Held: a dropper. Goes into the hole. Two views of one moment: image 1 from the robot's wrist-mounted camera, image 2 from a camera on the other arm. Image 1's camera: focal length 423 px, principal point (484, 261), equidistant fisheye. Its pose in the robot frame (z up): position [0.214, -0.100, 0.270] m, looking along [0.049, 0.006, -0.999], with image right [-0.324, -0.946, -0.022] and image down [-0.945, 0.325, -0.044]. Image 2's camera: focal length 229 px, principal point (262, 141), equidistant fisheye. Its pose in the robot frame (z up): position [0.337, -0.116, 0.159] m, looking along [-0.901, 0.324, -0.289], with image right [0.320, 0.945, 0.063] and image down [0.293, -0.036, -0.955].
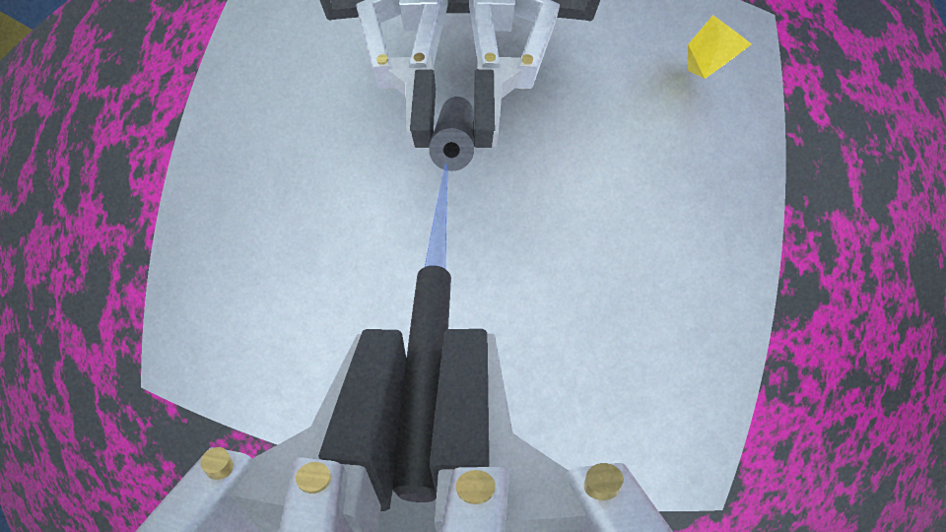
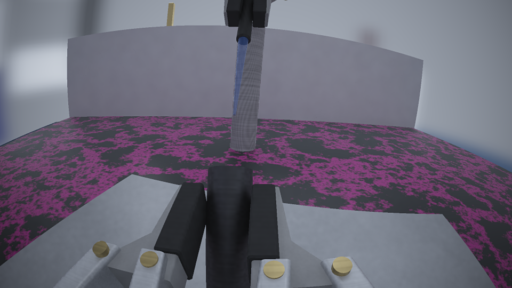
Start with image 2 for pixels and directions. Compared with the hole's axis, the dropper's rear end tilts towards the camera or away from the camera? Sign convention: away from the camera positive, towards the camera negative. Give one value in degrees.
12

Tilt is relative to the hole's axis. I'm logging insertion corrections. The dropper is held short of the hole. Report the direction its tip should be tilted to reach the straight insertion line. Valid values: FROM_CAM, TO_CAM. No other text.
FROM_CAM

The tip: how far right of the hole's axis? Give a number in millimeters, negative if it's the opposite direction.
0.5

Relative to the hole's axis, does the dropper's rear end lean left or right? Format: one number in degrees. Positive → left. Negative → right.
-2

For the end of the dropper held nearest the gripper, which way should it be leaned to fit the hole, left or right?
left

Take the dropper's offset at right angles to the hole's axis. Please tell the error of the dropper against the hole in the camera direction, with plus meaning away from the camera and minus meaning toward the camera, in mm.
-1.5 mm

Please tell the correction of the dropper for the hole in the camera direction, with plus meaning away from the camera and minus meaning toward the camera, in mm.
+1.5 mm

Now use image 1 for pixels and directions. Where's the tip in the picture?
(446, 164)

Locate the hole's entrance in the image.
(451, 150)

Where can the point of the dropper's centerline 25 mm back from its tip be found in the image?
(440, 212)

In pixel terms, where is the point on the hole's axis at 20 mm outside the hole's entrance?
(449, 168)

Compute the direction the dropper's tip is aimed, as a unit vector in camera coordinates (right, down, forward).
[-0.01, -0.69, 0.73]

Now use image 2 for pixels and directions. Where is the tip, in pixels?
(234, 114)

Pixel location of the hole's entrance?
(230, 170)

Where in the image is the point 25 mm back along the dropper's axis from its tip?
(239, 69)

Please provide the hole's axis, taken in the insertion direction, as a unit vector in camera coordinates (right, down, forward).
[0.00, 0.95, -0.30]

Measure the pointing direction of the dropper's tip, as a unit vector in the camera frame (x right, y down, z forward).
[-0.02, 0.87, -0.49]

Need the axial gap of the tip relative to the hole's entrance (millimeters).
20.9 mm

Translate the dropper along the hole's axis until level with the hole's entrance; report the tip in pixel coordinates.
(232, 169)

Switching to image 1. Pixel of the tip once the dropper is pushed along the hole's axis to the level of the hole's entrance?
(449, 146)
